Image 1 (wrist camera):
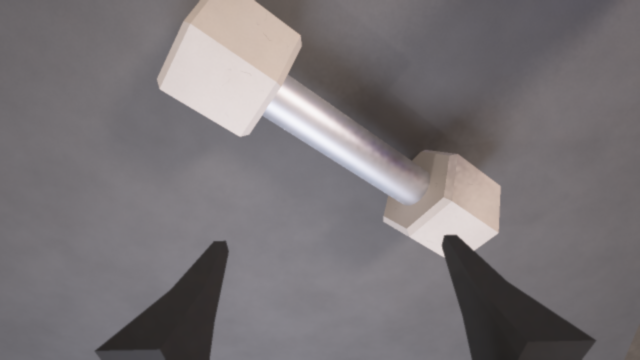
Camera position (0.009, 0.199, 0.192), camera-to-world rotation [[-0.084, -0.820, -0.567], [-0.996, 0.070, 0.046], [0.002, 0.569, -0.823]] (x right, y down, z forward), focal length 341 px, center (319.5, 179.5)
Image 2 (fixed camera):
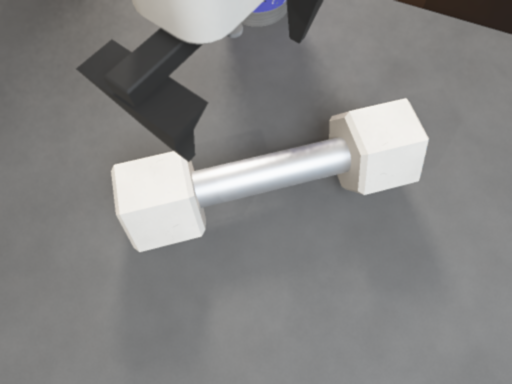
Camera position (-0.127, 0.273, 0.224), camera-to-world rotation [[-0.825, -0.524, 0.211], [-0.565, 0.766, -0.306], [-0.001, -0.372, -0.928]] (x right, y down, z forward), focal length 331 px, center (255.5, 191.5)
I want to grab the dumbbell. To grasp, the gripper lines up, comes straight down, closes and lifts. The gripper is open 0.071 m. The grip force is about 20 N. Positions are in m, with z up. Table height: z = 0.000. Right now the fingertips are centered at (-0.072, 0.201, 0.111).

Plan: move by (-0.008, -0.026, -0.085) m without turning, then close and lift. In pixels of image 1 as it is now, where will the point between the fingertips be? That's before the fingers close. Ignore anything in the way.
(377, 138)

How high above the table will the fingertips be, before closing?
0.026 m

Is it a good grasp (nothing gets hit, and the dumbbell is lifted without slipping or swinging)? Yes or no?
No

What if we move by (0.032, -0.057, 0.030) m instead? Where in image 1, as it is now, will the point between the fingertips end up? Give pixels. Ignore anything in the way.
(619, 217)

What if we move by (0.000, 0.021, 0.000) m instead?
(271, 246)

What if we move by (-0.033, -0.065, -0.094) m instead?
(439, 163)

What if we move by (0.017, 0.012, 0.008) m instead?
(287, 222)
